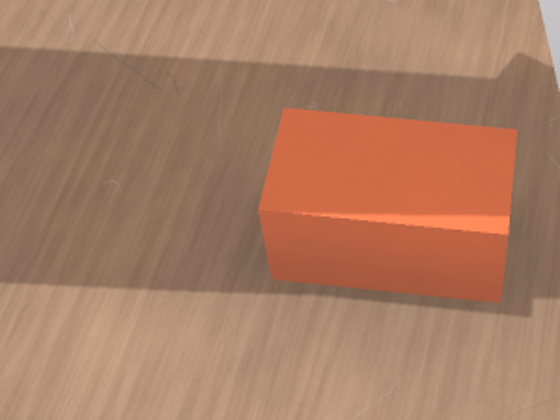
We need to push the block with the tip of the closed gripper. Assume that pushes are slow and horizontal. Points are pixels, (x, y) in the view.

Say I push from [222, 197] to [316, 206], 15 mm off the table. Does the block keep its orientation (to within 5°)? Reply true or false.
true
